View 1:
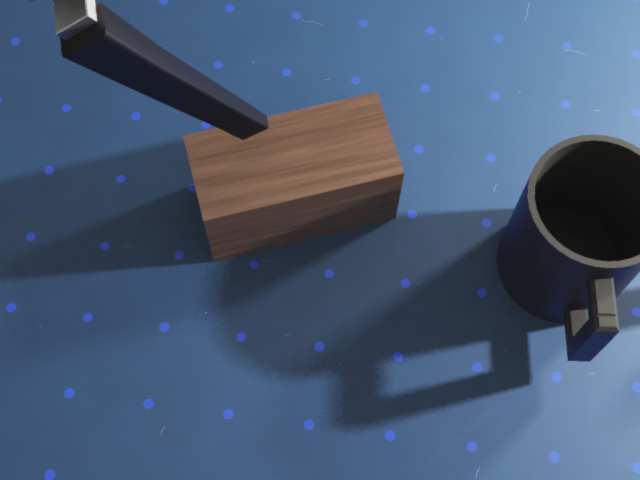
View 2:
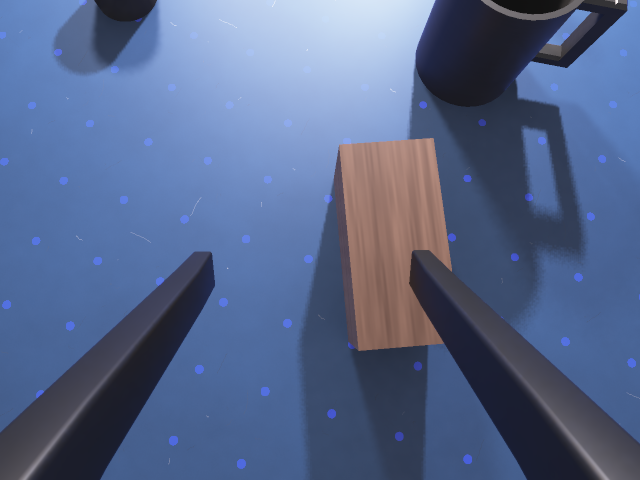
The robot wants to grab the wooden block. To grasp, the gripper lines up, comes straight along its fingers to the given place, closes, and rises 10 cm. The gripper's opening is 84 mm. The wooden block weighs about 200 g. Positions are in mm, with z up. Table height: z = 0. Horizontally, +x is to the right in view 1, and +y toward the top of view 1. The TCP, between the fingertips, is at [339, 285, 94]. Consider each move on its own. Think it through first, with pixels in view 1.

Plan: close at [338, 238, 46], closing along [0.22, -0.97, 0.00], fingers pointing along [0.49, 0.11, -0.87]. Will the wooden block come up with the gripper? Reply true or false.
Open fingertips: [227, 111] and [256, 244]
Their height above the table: 46 mm
Way in: clear.
The fingers overlap it by 19 mm from their tips.
Width at the pads: 52 mm
Once gripped, the pads press on it head-on.
Weight: about 200 g
Center of mass: [293, 178]
The pads can hold that.
Answer: true

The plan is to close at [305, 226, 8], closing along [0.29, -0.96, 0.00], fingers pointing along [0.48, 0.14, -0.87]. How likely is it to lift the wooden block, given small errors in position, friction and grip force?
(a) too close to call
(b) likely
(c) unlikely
Open fingertips: [172, 161] and [206, 287]
Their height above the table: 8 mm
Way in: clear.
Between the pads: nothing. They close 1 mm to the side of it.
Answer: c

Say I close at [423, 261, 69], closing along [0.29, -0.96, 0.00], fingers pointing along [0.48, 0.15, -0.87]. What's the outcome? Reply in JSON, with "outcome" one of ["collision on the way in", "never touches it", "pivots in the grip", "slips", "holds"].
Open fingertips: [372, 54] and [423, 184]
Their height above the table: 69 mm
Way in: clear.
Between the pads: nothing. They close 9 mm short of it.
Answer: {"outcome": "never touches it"}
